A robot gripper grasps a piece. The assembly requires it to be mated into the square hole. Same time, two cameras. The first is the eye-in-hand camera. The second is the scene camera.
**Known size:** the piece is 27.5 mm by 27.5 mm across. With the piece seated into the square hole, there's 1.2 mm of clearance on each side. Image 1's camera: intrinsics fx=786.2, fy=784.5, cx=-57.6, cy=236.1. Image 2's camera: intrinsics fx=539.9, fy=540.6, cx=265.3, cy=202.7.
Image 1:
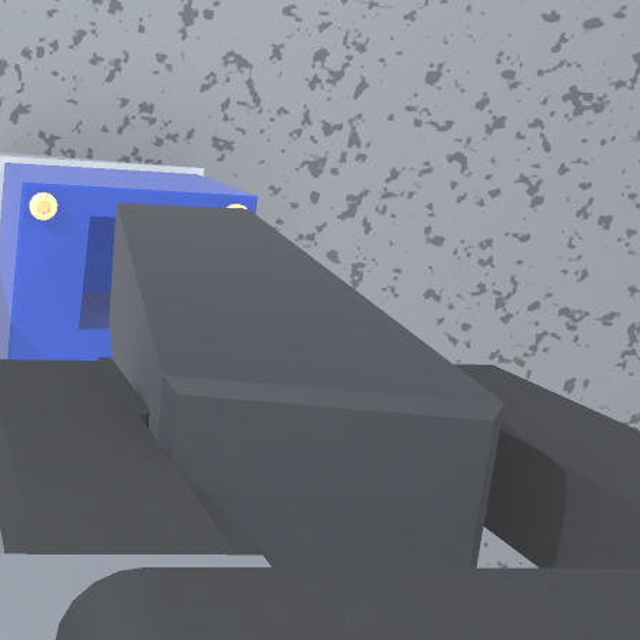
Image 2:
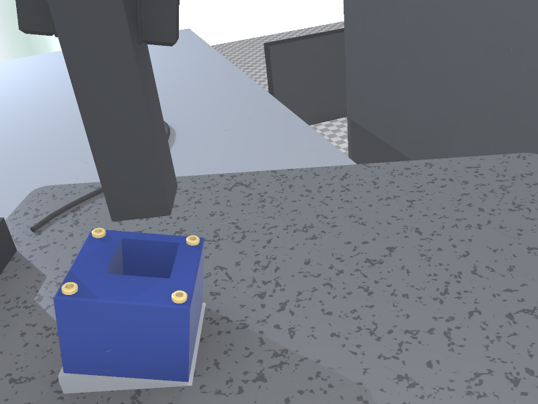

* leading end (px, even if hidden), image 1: (175, 266)
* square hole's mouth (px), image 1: (142, 276)
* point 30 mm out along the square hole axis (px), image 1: (179, 311)
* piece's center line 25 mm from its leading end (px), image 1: (190, 295)
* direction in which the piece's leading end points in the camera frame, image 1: [0.18, -0.19, 0.97]
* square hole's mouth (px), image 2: (144, 257)
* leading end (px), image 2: (146, 205)
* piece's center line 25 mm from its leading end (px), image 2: (134, 158)
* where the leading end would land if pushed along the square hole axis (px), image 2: (147, 247)
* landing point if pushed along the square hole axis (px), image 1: (145, 243)

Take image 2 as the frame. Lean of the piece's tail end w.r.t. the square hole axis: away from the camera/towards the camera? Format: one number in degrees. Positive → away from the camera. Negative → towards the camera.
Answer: 2

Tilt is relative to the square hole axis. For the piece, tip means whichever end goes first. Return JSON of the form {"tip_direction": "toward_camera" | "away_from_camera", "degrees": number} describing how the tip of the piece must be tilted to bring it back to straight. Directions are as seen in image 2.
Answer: {"tip_direction": "away_from_camera", "degrees": 2}

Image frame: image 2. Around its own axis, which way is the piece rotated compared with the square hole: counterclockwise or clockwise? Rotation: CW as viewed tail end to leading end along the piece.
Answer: counterclockwise

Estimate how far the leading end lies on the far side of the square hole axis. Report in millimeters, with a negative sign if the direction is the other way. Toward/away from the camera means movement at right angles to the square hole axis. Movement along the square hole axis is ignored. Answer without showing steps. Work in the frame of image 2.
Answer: 9

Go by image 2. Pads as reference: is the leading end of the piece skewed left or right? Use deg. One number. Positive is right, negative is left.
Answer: 12

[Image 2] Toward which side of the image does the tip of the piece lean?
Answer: Right

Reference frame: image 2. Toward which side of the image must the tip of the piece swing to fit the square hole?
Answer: Left

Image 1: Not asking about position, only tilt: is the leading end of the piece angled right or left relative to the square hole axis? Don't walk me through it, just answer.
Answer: right

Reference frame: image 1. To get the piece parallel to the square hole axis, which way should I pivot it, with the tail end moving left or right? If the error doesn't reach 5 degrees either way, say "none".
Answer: right
